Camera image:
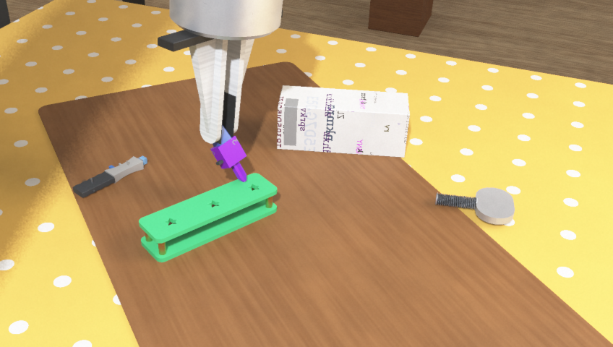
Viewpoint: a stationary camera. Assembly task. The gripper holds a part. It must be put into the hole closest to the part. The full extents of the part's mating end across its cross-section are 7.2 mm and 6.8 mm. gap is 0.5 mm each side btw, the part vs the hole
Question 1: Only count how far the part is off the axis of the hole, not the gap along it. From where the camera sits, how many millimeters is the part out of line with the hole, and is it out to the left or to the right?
7 mm, to the left
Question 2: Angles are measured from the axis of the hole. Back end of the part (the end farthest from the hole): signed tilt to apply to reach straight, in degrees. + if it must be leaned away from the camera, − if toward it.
-19°
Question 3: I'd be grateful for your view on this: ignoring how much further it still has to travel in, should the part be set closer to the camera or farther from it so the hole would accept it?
closer
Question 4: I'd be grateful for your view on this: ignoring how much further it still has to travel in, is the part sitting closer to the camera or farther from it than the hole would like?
farther
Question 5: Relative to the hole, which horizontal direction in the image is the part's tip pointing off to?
Right
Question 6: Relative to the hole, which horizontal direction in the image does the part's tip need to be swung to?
Left
